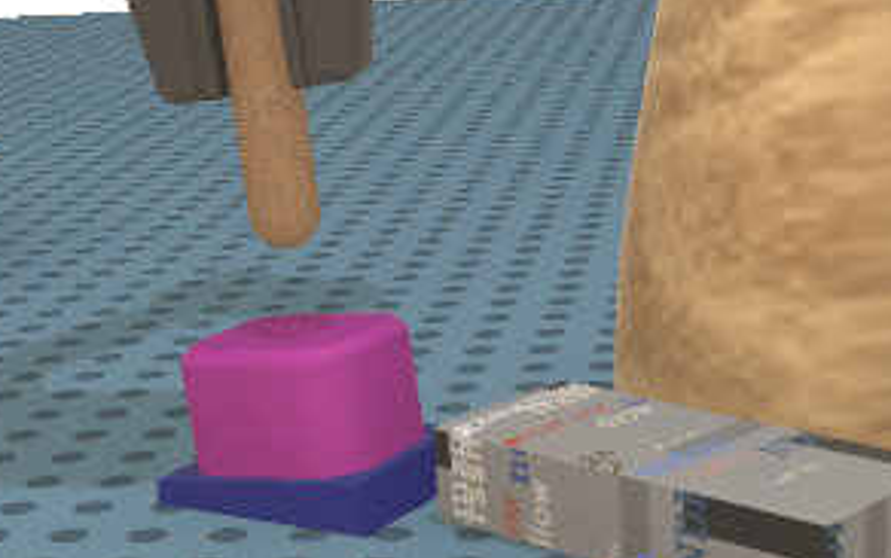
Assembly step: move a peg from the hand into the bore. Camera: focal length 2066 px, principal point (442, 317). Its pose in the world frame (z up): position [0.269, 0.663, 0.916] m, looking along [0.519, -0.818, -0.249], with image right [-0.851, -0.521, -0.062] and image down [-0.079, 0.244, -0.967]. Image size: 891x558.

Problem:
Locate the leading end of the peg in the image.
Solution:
(290, 247)
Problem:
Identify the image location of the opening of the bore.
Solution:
(294, 329)
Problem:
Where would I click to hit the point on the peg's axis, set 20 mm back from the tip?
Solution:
(268, 104)
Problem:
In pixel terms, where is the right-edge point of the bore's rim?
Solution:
(333, 323)
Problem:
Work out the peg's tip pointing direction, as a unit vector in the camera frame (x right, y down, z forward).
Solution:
[0.14, 0.98, 0.13]
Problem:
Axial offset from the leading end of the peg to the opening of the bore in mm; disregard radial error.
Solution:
11 mm
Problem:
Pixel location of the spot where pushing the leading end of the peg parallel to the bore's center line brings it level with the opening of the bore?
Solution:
(302, 323)
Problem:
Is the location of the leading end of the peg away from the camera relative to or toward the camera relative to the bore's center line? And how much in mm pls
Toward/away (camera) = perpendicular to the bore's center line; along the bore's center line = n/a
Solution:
Unclear from this view: somewhere between 3 mm toward and 7 mm away. A closer look or another angle would help.
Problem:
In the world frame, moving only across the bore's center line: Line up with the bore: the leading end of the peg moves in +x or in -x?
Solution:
-x
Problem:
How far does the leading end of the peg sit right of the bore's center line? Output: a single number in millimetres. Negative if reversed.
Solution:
1
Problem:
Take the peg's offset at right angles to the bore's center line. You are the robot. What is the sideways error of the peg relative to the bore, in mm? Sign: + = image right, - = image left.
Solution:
+1 mm
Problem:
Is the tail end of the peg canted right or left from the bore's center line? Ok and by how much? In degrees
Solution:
1° right
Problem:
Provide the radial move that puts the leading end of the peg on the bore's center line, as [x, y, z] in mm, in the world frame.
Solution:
[-1.4, 3.8, 0.1]
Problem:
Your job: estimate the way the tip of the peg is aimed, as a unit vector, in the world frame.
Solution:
[-0.13, 0.06, -0.99]
